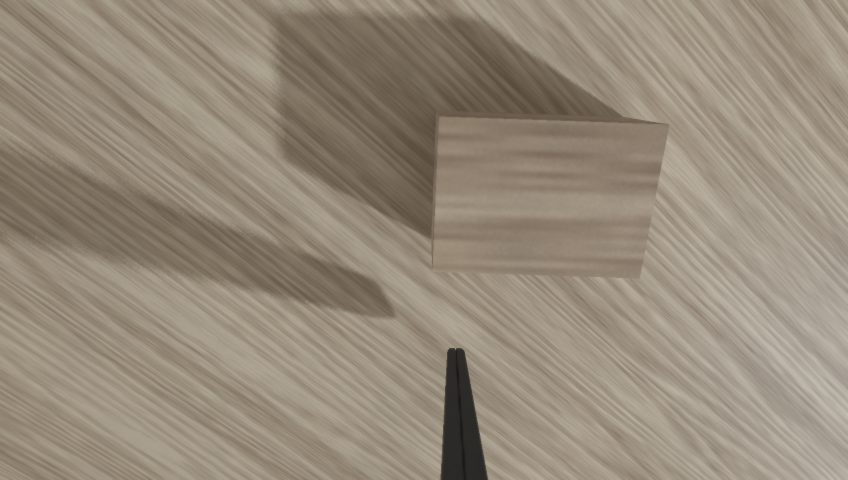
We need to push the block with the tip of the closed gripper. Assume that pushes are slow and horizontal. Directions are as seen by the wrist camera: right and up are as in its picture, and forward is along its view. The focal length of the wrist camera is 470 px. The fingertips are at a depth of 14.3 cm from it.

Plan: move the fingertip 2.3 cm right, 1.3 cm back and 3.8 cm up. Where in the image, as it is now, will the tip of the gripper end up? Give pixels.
[539, 232]

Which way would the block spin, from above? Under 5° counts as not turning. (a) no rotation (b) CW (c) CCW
c
